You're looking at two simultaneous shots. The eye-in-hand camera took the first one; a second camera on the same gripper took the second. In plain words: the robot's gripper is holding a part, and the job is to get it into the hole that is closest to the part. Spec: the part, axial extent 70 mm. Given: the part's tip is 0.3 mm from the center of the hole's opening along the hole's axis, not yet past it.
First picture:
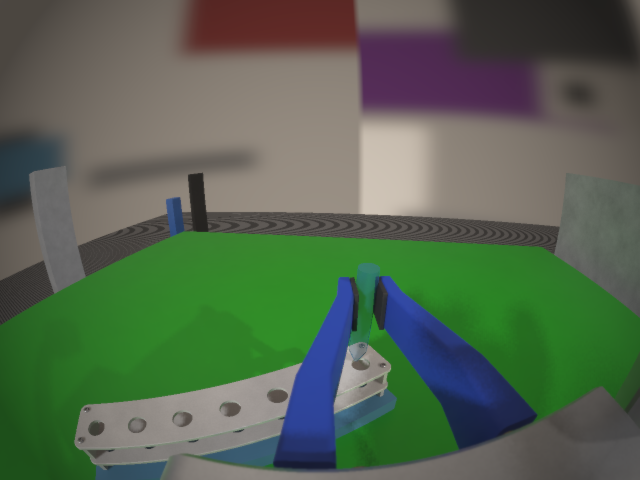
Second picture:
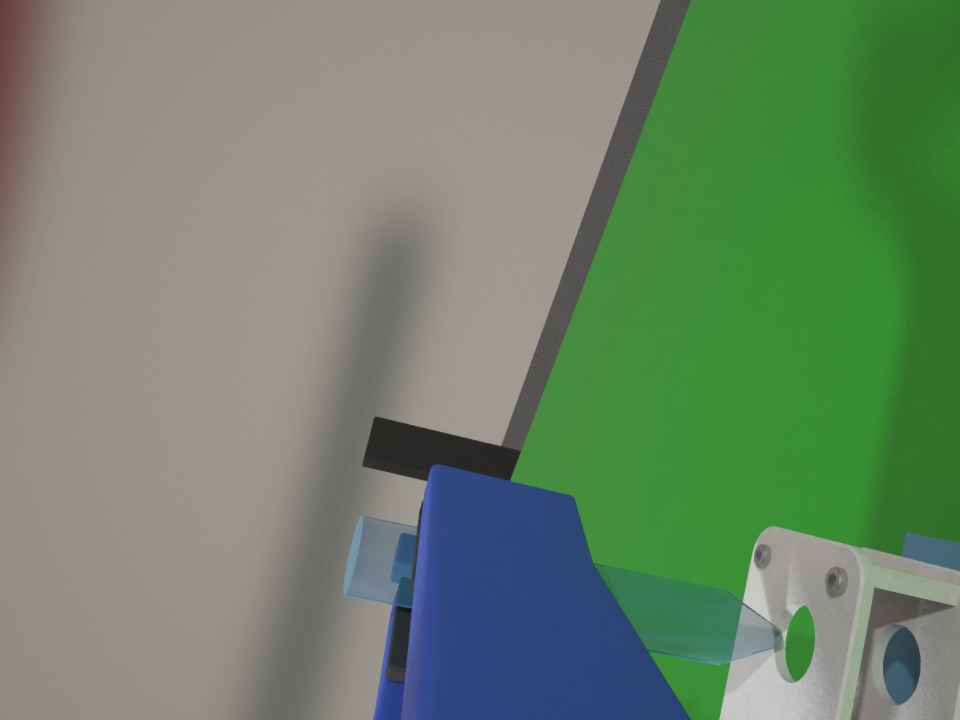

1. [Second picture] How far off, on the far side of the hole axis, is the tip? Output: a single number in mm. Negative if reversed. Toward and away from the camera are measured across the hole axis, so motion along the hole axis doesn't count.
4.6

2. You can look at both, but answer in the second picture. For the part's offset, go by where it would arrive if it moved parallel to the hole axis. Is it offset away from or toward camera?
Away

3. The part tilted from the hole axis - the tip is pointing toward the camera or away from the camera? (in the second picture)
away

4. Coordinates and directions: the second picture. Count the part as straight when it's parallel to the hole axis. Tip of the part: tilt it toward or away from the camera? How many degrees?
Toward, 6°

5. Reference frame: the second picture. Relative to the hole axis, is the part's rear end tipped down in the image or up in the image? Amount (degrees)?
down, 1 degree

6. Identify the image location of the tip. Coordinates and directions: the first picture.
(356, 360)

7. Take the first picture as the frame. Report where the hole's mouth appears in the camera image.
(360, 363)

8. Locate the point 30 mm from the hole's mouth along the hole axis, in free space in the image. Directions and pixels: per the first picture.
(364, 327)

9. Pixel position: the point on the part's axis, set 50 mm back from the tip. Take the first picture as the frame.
(365, 299)

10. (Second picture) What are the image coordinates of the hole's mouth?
(793, 641)

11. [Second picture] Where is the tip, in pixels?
(777, 638)

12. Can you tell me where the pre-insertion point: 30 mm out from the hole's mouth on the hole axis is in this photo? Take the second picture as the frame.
(610, 600)

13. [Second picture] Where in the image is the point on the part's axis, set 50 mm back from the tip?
(481, 580)

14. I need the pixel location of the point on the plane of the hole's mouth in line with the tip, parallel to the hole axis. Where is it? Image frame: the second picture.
(779, 638)

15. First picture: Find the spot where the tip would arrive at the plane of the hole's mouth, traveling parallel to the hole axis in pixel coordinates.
(356, 360)
